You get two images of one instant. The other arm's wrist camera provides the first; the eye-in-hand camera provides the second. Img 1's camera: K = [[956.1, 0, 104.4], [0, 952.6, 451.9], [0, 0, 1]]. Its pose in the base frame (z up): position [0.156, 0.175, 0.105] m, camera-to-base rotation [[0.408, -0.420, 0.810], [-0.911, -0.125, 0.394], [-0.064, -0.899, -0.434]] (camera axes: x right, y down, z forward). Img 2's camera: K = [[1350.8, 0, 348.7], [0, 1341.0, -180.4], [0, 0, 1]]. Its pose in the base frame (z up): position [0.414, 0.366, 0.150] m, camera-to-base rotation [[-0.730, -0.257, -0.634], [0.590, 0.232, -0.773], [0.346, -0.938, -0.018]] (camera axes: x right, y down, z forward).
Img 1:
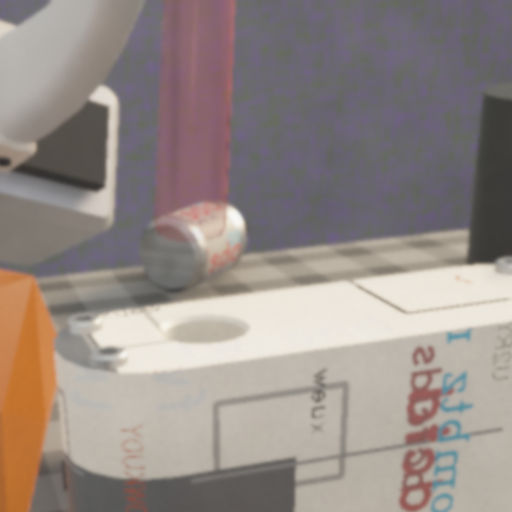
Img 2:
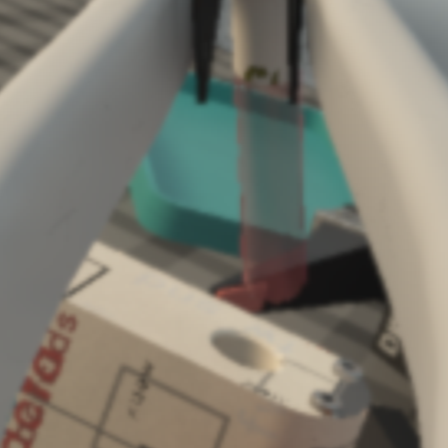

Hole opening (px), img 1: (203, 328)
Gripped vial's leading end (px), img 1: (189, 232)
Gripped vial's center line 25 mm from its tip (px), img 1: (197, 48)
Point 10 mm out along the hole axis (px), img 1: (202, 255)
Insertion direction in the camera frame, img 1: [0.06, 0.90, 0.43]
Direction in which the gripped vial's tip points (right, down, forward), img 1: [-0.05, 1.00, -0.08]
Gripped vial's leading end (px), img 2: (274, 281)
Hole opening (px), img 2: (247, 349)
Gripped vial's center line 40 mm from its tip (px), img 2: (267, 64)
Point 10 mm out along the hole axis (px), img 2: (269, 289)
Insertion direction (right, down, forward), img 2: [-0.35, 0.94, 0.02]
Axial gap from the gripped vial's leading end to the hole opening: 12.4 mm
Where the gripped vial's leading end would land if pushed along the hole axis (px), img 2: (246, 357)
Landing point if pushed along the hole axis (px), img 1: (192, 323)

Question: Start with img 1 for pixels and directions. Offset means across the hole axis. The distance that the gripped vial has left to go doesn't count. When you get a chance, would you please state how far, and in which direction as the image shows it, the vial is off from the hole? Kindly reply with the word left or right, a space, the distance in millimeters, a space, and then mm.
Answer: left 1.5 mm

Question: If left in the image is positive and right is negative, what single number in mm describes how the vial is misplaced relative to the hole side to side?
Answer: +1.5 mm

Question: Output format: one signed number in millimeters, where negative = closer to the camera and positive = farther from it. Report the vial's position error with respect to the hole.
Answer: 2.3

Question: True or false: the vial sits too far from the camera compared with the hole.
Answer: True

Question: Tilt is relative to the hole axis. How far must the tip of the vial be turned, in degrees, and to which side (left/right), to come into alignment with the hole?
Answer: 3 degrees, right

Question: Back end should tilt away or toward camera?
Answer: toward

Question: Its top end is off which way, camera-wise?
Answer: Away from the camera.
